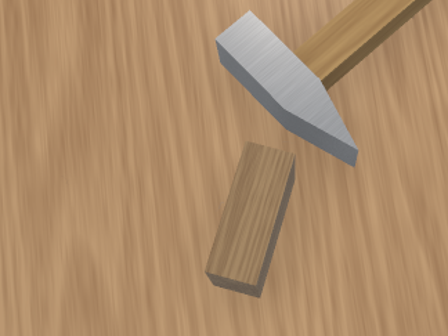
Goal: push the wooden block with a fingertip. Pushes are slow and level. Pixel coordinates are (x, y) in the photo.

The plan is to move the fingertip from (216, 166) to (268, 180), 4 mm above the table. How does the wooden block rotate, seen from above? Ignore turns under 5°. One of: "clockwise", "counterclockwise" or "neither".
clockwise
